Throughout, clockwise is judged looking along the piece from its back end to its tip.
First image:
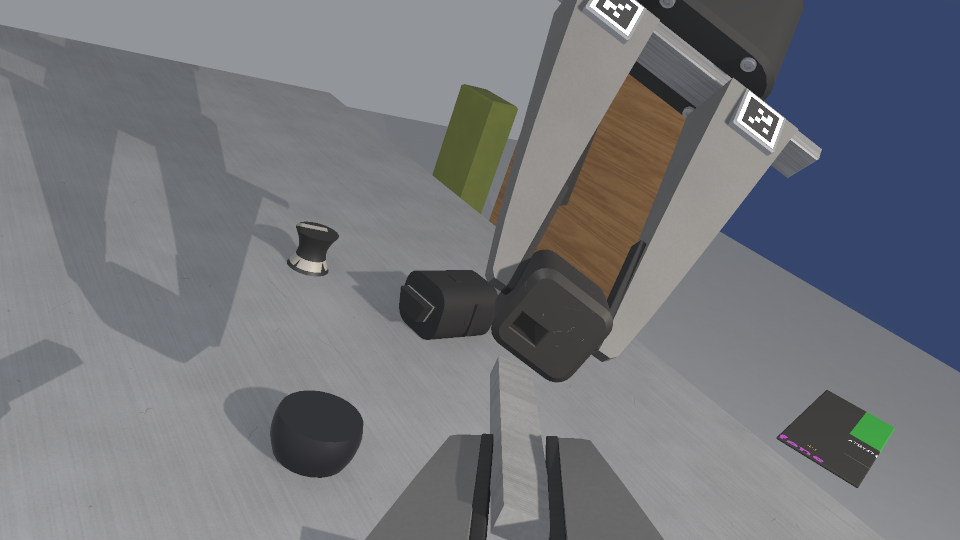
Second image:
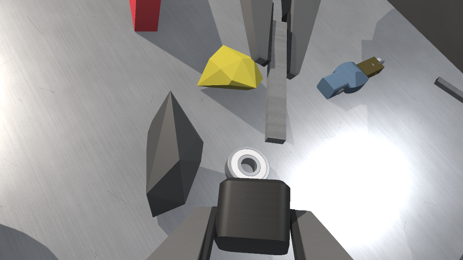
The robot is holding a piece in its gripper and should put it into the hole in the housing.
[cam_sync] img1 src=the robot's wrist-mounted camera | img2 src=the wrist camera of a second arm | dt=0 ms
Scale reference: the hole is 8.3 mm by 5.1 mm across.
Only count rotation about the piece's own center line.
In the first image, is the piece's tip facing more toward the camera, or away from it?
away
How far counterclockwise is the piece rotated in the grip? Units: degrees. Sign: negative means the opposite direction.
-23
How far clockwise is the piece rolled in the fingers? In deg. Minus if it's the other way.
23
